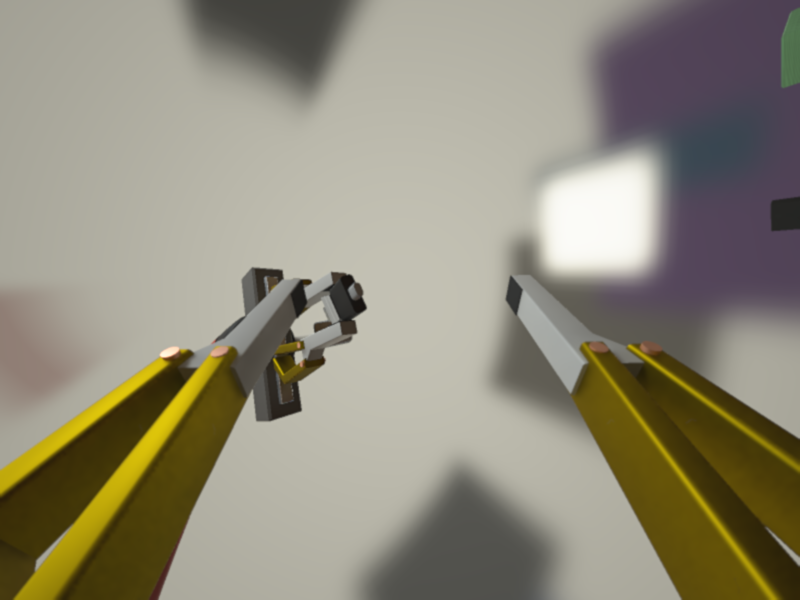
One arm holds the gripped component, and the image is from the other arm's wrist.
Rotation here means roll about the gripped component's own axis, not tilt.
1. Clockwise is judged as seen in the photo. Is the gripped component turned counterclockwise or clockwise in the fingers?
Counterclockwise
